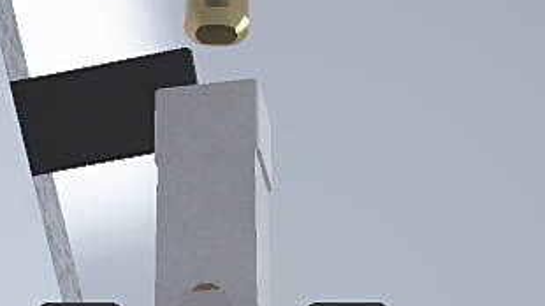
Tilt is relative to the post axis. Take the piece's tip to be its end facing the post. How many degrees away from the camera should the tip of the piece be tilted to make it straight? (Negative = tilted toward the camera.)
13.1°
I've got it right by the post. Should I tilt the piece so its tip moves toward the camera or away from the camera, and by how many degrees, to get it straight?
Tip away from the camera, 13.1°
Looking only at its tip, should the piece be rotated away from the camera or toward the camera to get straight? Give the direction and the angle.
Away from the camera, 13.1°
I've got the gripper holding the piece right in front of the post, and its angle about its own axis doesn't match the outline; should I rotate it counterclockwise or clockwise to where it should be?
Rotate it 11.4° clockwise.
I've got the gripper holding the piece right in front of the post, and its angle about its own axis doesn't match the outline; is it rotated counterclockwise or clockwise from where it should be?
It's rotated 11.4° counterclockwise from where it should be.
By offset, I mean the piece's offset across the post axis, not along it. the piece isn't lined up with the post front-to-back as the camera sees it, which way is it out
back, away from the camera
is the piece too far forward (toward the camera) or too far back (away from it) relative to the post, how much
too far back, 5.3 mm
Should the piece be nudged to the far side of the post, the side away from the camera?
No
